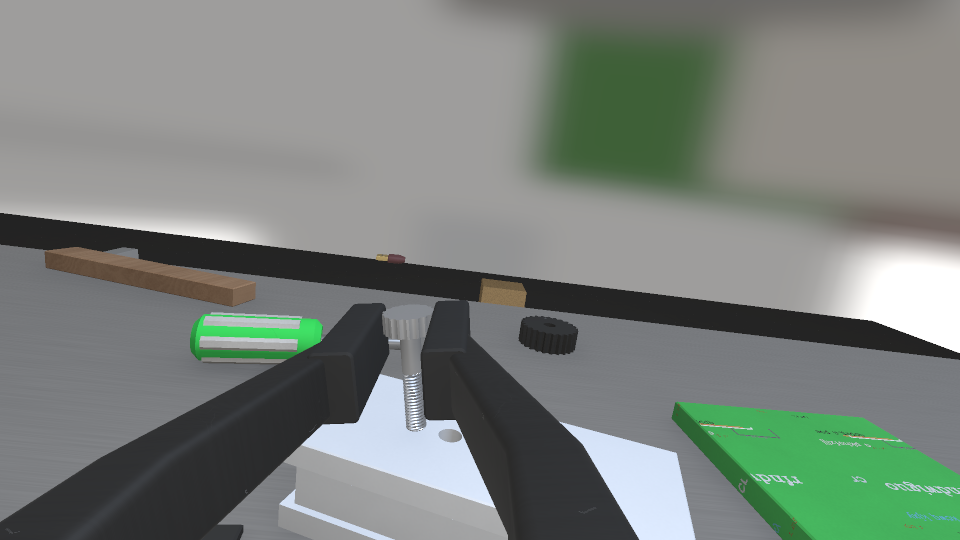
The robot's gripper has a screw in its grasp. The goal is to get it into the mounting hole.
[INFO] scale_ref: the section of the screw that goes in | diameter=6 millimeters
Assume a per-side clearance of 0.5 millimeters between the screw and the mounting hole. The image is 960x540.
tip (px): [416, 426]
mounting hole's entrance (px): [450, 435]
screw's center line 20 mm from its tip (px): [412, 362]
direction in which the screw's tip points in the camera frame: [0.03, 0.98, 0.22]
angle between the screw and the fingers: 90.0°
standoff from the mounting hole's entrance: 1.9 mm
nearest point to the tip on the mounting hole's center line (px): [451, 429]
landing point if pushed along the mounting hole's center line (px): [415, 432]
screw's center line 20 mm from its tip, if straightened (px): [423, 362]
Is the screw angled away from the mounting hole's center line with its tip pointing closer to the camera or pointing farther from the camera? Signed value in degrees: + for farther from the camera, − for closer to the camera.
0.2
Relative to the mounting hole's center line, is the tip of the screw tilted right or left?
right
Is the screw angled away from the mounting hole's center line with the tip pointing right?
yes
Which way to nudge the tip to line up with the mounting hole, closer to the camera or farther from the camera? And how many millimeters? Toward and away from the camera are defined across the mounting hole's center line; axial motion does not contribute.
0.1 mm farther
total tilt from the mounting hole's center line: 9.5°
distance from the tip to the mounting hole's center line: 10.1 mm
